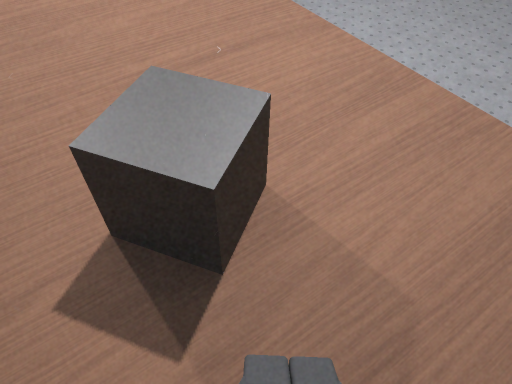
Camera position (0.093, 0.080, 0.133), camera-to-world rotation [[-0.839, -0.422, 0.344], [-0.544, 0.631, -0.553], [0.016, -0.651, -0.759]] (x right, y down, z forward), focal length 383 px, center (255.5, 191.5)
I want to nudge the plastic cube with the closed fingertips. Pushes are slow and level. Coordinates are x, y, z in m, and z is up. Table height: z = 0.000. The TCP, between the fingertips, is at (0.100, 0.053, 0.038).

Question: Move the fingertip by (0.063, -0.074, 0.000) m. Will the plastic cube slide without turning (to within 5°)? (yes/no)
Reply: no

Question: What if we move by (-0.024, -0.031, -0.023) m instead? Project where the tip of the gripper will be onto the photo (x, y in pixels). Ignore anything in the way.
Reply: (401, 349)
